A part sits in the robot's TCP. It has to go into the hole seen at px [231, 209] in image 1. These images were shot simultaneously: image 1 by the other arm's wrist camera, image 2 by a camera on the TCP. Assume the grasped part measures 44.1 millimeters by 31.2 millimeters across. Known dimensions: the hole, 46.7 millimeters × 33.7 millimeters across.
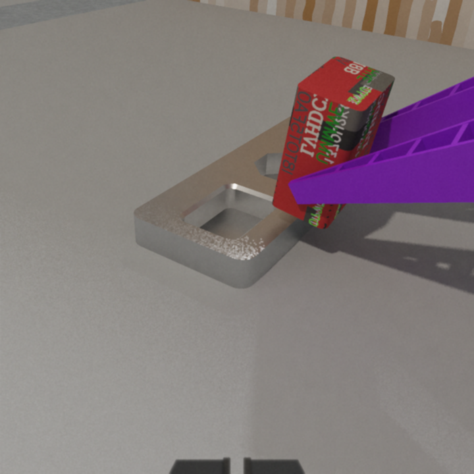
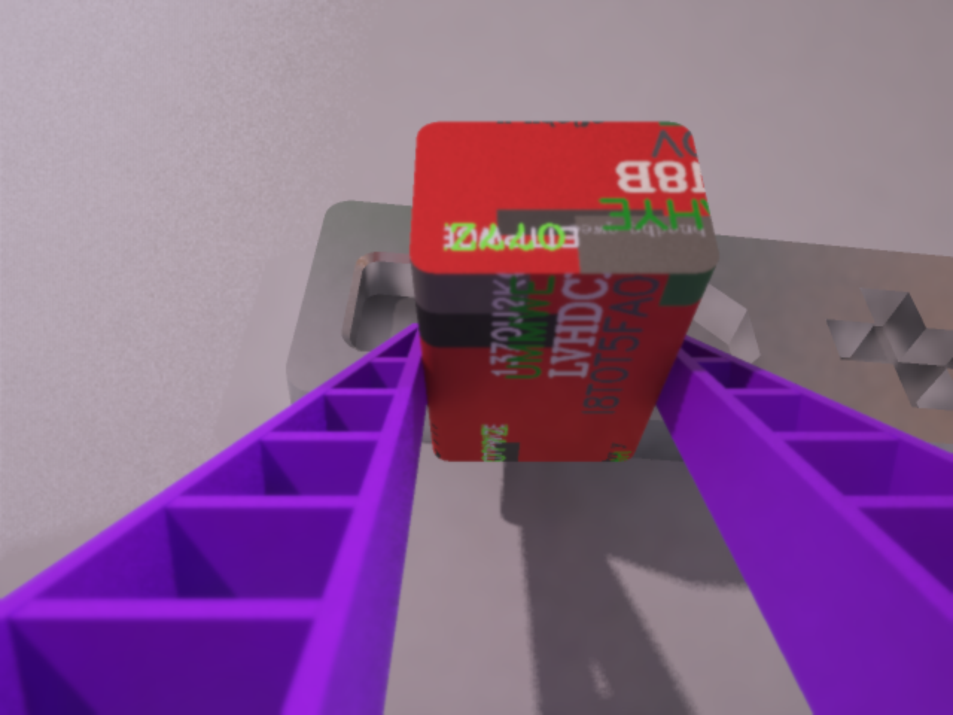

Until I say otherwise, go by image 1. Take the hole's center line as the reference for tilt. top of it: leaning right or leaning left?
right
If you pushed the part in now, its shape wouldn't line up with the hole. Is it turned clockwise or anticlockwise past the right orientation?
It's turned anticlockwise past it.
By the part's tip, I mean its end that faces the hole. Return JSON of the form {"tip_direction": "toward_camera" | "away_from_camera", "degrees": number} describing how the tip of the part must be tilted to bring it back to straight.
{"tip_direction": "toward_camera", "degrees": 8}
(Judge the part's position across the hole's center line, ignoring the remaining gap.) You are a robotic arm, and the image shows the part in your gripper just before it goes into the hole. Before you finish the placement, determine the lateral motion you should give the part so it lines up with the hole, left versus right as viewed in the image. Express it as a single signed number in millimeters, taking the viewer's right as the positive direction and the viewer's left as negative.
-43.3 mm
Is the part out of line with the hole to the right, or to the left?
right
